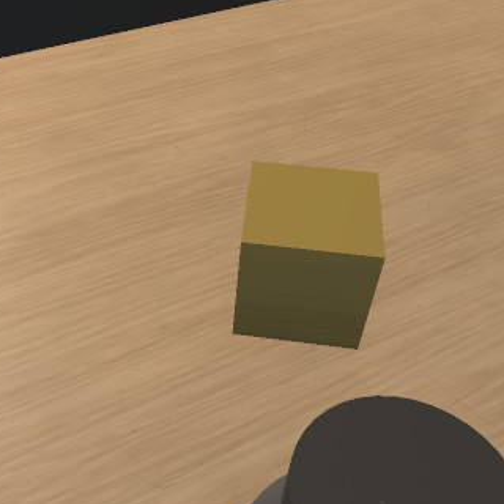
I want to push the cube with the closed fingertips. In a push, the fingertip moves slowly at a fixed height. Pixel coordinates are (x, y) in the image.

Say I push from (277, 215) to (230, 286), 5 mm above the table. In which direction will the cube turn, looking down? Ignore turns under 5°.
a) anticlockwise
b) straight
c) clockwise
a
